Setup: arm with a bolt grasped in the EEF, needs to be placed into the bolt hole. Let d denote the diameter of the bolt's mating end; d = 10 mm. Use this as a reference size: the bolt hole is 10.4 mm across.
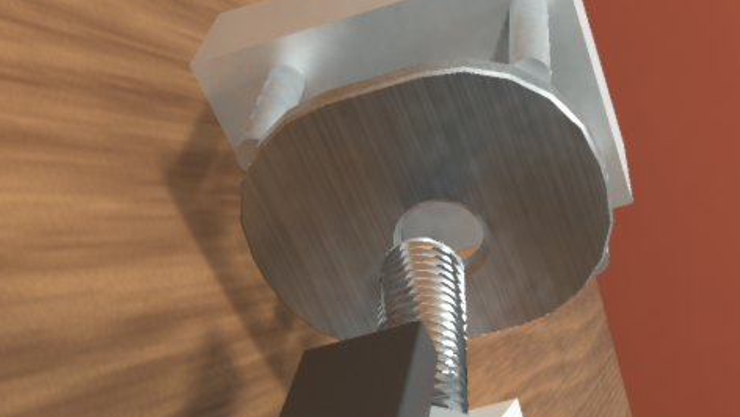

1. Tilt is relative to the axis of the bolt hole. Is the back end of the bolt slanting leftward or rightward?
It slants rightward.

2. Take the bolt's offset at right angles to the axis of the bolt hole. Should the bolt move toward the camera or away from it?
away

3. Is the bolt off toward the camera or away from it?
toward

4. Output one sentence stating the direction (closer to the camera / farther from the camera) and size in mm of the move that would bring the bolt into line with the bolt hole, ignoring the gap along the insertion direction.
Move it 1 mm farther from the camera.

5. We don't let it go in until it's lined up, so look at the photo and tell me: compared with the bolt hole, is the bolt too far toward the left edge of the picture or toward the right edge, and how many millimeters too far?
Toward the left edge, 2 mm

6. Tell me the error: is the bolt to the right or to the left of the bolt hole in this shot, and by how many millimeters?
To the left, 2 millimeters

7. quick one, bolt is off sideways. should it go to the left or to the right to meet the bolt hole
to the right
